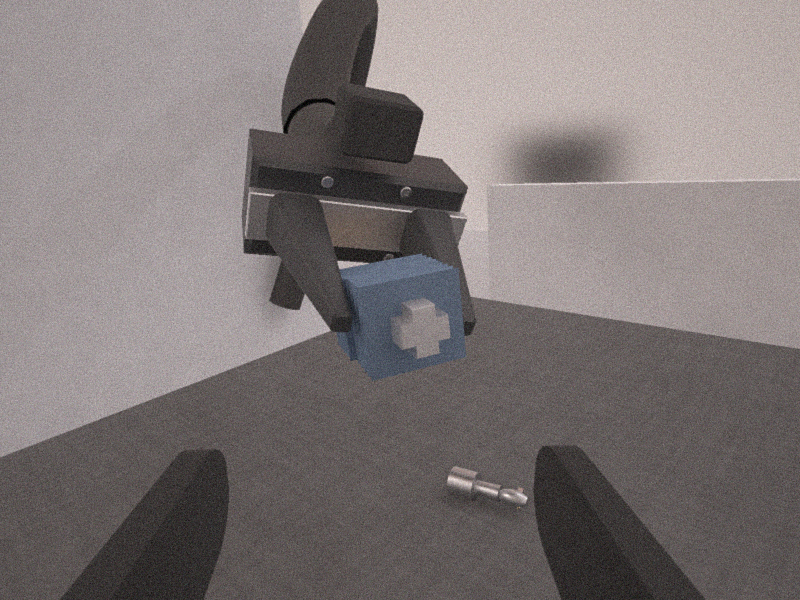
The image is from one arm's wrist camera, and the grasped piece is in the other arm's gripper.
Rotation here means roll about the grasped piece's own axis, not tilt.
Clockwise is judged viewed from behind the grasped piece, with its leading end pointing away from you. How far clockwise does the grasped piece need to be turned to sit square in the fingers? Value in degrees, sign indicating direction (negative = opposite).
-15

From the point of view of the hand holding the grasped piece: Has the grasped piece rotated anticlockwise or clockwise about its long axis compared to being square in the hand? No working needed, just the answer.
clockwise

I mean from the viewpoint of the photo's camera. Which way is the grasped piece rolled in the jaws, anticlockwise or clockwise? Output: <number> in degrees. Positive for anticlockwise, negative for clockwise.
15
